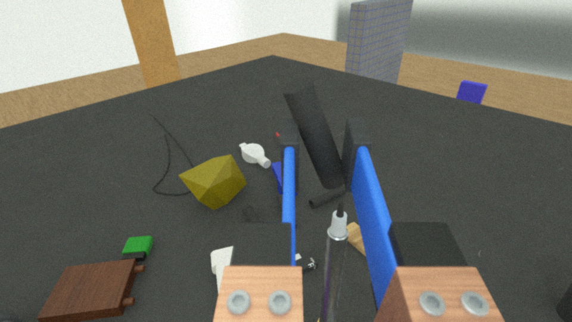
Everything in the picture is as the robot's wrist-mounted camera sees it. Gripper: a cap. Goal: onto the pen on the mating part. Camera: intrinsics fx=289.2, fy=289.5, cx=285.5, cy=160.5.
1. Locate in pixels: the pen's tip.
[341, 203]
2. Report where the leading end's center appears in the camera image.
[334, 180]
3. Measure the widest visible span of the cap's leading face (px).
26 px
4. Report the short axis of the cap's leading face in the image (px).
17 px
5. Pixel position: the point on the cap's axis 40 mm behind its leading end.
[305, 106]
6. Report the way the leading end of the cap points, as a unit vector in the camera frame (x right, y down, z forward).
[0.37, 0.75, 0.54]
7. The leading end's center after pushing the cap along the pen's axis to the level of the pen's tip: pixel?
[332, 199]
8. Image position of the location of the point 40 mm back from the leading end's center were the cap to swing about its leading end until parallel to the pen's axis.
[341, 98]
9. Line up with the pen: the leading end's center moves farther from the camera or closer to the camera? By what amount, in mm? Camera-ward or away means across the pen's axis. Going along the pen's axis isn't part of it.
Closer, 1.7 mm
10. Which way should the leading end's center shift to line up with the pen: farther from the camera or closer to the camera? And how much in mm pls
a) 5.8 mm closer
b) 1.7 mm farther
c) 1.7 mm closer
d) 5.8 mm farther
c
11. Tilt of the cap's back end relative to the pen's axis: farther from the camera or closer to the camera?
Closer
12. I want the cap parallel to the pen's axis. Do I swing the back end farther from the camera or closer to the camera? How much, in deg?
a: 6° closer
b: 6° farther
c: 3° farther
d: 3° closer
b
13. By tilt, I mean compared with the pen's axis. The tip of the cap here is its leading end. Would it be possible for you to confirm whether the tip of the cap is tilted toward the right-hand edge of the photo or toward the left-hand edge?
It is tilted toward the right-hand edge.
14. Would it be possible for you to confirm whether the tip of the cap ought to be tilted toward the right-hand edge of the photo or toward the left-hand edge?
It ought to be tilted toward the left-hand edge.
